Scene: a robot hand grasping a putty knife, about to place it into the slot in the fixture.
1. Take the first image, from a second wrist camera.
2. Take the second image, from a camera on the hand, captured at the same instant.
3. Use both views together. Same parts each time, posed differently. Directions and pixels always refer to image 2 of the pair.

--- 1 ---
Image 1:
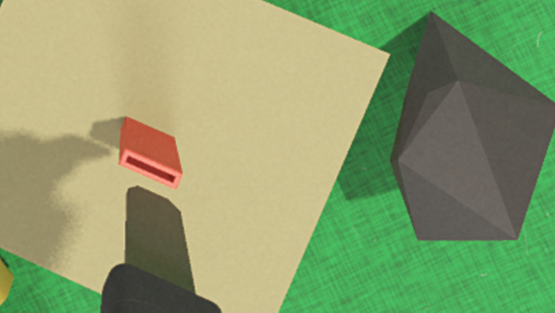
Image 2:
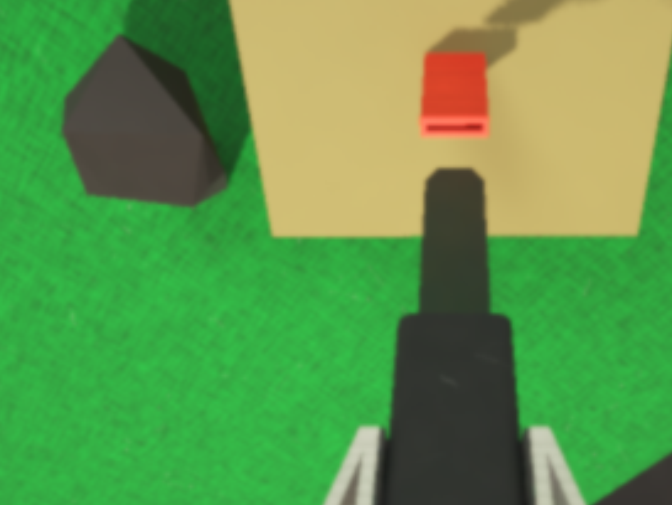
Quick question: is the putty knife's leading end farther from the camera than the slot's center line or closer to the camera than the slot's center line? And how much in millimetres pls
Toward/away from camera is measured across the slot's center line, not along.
0 mm
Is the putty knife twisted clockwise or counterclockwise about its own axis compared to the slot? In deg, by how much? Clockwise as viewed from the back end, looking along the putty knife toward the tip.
0°
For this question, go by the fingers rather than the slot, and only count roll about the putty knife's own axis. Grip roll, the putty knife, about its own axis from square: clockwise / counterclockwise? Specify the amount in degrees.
0°
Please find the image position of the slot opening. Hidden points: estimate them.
[454, 128]
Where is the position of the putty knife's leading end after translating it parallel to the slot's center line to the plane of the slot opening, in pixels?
[454, 128]
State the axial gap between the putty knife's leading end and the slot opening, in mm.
24 mm

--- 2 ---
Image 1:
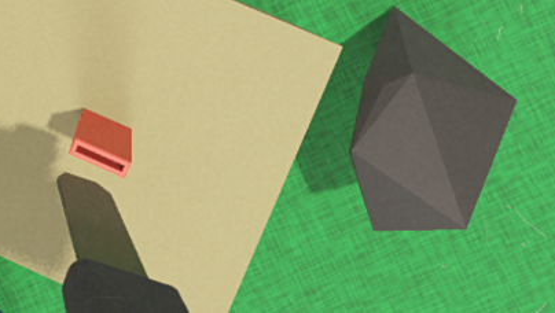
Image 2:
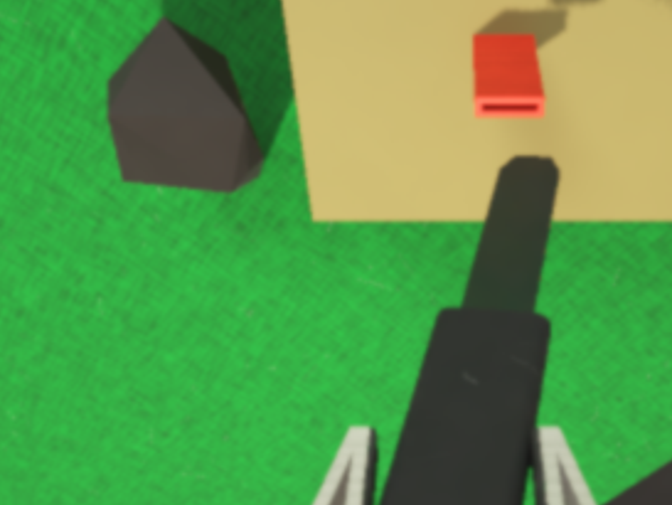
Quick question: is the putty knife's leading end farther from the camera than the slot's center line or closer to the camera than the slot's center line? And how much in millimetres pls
farther, 1 mm
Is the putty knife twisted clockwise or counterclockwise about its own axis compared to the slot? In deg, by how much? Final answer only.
counterclockwise, 3°
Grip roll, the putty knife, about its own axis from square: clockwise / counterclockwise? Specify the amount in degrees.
counterclockwise, 3°
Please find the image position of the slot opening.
[509, 107]
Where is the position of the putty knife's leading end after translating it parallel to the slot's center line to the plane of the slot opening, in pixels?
[526, 108]
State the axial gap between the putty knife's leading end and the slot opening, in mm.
30 mm

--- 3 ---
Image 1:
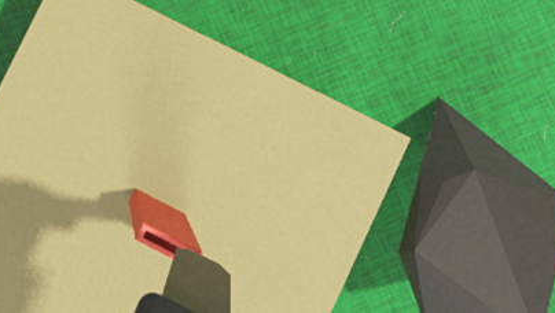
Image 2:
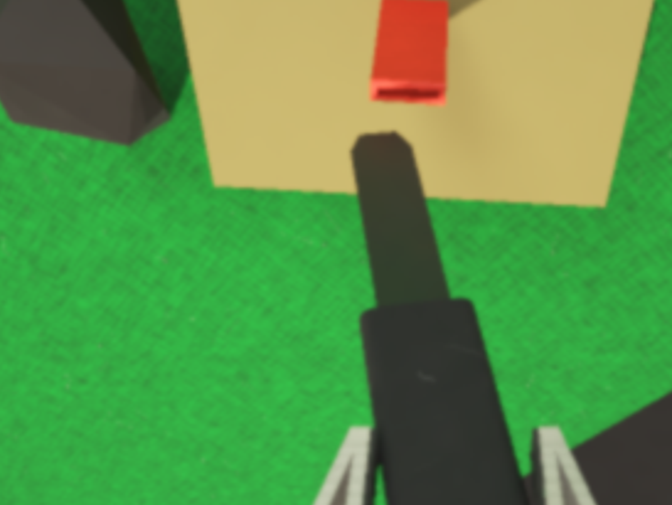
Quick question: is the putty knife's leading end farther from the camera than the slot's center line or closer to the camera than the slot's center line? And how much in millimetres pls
farther, 5 mm
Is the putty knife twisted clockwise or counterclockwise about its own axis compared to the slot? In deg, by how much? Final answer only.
counterclockwise, 3°
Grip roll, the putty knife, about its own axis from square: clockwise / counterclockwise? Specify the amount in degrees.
0°
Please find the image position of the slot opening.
[408, 93]
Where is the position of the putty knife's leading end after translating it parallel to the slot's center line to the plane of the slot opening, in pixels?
[380, 108]
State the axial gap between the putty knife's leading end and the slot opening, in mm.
13 mm
